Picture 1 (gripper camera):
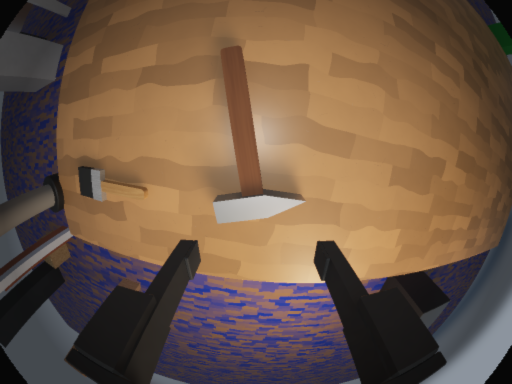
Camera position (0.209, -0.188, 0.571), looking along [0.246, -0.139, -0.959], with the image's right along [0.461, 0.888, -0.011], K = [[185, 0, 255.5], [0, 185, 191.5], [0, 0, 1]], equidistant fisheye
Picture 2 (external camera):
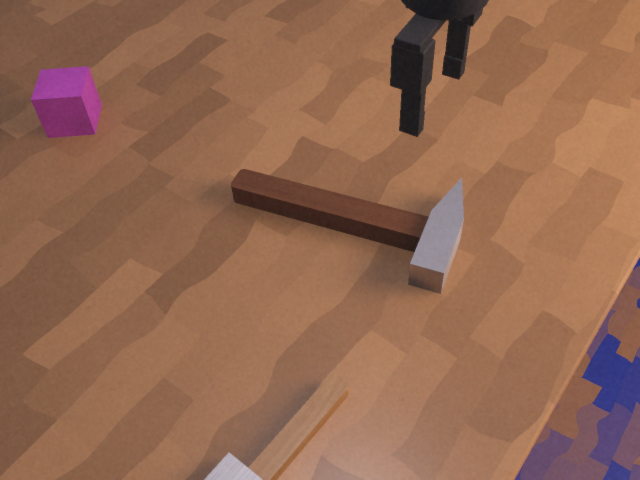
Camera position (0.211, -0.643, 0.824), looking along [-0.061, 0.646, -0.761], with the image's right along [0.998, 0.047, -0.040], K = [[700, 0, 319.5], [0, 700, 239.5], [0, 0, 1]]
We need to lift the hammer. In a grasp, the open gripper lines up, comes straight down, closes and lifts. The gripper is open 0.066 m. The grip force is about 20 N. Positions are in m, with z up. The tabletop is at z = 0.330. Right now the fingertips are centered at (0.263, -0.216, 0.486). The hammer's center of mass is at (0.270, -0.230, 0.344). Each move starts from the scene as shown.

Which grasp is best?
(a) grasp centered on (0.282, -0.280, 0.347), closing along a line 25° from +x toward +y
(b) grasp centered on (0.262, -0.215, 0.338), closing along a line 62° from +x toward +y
(b)

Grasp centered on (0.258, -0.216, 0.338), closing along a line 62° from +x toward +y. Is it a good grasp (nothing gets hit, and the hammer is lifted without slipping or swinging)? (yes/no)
yes

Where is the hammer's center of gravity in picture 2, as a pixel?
(428, 237)

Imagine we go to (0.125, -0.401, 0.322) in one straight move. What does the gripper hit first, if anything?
The table
